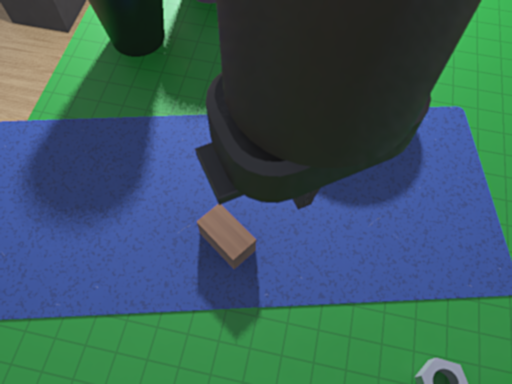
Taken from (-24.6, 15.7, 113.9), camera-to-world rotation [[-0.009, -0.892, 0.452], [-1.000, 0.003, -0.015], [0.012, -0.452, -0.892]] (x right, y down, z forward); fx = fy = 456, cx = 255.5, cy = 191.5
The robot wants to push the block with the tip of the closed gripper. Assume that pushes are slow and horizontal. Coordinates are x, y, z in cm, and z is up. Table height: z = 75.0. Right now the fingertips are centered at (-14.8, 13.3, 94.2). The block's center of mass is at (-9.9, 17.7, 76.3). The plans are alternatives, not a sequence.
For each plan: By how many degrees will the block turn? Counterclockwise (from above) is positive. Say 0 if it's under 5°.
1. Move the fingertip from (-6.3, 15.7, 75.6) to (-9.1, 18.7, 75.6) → 44
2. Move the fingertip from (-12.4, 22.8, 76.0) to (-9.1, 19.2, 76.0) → -27
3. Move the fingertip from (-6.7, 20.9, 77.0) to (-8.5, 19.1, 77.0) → 0
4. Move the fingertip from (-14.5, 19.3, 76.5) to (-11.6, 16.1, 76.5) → 34
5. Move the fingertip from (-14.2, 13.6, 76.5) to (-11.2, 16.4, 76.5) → 0
